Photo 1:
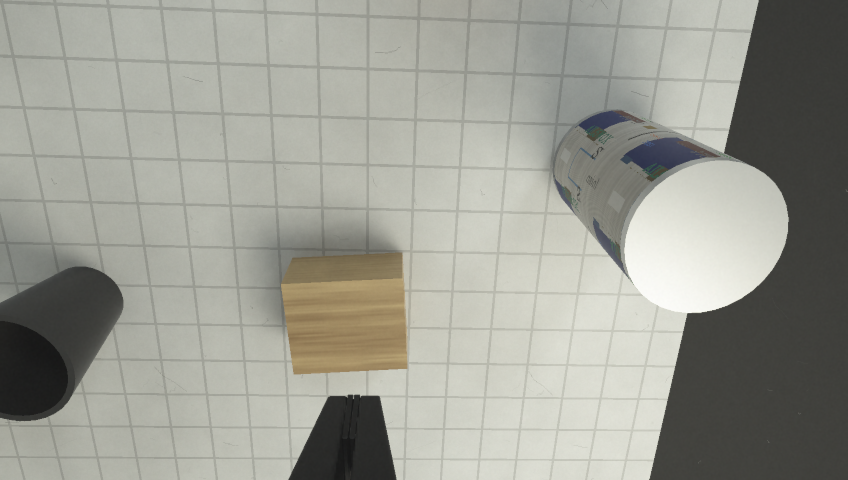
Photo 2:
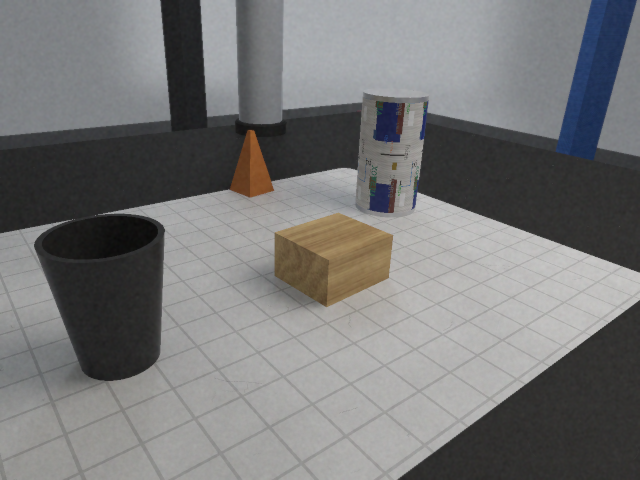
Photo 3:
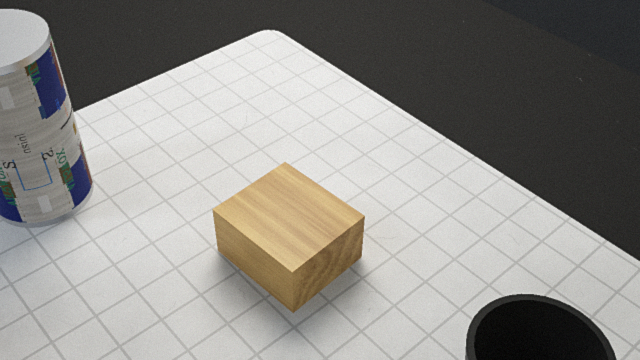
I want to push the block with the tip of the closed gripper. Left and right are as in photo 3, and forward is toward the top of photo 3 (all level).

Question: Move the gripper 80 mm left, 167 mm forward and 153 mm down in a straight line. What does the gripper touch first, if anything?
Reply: Nothing
